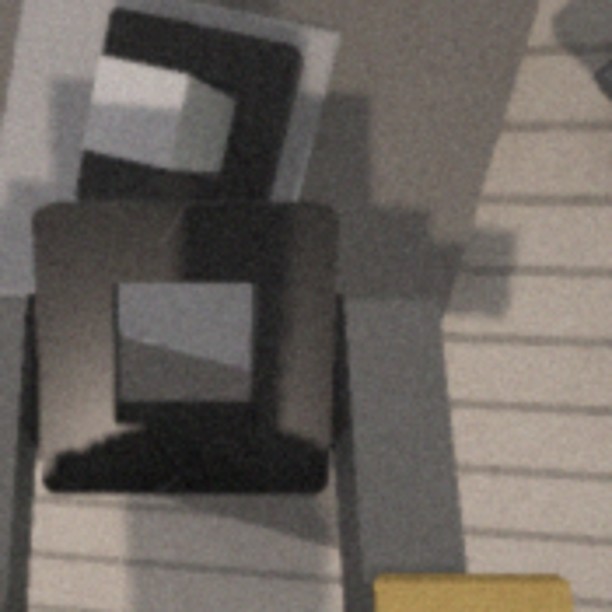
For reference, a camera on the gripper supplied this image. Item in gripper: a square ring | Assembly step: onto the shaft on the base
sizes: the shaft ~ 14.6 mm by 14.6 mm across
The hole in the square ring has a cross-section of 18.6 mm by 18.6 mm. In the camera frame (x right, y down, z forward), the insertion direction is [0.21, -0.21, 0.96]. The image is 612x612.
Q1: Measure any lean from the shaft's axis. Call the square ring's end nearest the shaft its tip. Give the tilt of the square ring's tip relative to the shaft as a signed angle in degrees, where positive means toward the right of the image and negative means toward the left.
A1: -12°
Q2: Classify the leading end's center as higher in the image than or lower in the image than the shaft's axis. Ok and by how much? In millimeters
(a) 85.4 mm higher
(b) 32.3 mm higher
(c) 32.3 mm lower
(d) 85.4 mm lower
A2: c
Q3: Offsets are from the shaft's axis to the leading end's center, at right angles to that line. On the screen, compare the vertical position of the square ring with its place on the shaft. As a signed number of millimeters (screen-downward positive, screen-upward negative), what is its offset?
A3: +32.3 mm
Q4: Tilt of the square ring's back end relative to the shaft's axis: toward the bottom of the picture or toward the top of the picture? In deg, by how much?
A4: 2° down
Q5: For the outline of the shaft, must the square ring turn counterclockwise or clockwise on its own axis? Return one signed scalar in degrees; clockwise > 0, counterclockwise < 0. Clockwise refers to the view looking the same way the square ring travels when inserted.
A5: 13
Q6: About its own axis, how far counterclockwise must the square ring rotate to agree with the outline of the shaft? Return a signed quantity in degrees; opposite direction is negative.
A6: -13
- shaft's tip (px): (134, 112)
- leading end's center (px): (185, 337)
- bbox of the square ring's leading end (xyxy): [45, 200, 324, 464]
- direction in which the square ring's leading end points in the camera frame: [0.00, -0.24, 0.97]
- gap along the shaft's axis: 20.0 mm
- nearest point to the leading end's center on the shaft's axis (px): (96, 101)
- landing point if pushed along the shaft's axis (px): (210, 317)
